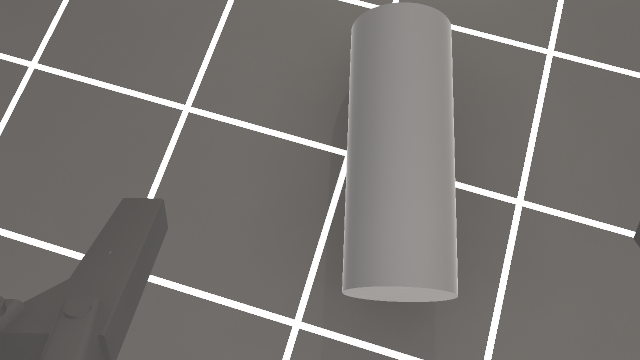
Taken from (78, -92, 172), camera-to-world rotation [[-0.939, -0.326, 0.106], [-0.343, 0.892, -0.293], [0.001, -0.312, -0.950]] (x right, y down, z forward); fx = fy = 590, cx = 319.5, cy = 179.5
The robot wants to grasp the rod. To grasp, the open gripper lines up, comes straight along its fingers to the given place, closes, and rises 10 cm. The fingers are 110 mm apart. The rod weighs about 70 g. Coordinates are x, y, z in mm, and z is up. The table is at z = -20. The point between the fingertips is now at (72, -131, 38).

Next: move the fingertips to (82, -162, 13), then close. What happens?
It slips out of the fingers as they lift.
